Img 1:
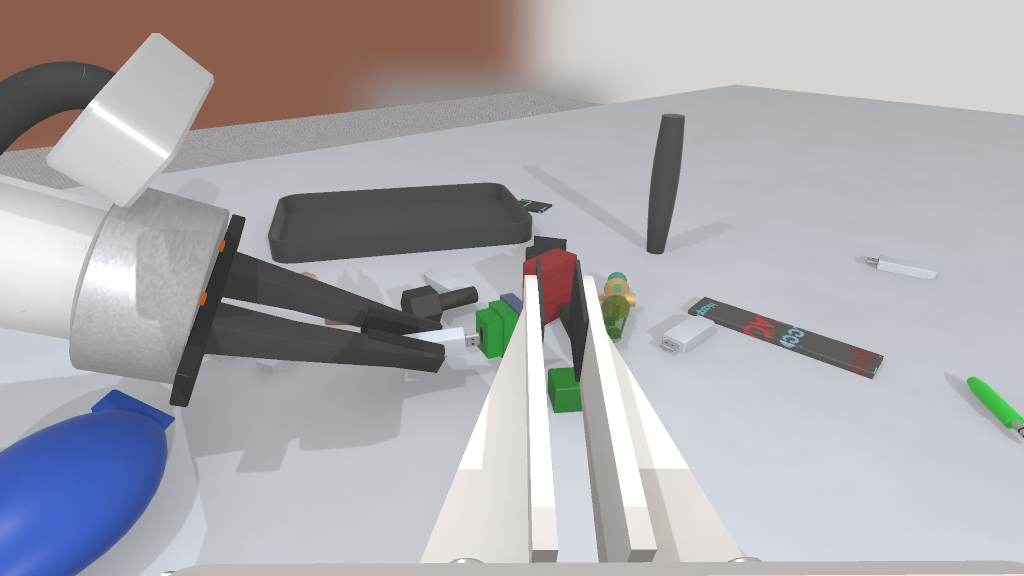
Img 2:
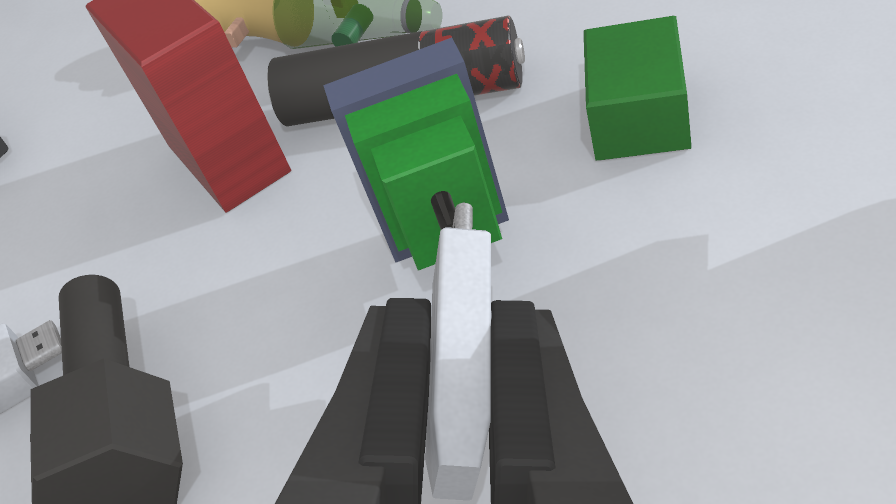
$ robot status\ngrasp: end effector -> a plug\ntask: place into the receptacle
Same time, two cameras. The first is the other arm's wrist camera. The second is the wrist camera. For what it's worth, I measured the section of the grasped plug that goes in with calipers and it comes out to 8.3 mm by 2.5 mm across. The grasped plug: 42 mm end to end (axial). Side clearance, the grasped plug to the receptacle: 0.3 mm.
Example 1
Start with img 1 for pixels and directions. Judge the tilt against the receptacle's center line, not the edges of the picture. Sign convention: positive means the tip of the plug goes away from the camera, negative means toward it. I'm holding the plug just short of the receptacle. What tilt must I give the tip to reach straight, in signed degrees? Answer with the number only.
18

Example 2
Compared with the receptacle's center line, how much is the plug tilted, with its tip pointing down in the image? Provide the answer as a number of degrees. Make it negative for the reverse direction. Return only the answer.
6

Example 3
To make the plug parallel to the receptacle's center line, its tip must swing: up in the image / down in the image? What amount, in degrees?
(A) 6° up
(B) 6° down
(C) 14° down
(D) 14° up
A

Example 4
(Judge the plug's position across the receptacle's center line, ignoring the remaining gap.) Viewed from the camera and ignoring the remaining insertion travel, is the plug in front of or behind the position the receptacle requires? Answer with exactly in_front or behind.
in_front

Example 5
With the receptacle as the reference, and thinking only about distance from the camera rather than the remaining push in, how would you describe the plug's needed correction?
Further from the camera

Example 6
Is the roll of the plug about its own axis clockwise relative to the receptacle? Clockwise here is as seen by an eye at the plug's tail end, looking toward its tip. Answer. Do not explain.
Yes

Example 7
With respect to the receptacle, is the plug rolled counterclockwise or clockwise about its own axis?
Clockwise

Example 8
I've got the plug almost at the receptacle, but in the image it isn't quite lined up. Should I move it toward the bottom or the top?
top
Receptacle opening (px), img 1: (481, 335)
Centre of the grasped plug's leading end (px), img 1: (479, 338)
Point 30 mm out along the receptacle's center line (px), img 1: (423, 349)
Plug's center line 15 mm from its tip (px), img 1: (448, 343)
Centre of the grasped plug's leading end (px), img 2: (461, 219)
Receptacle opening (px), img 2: (445, 212)
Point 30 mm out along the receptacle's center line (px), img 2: (505, 360)
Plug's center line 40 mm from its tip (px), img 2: (456, 467)
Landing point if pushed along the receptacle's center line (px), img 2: (458, 210)
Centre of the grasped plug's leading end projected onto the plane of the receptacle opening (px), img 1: (483, 337)
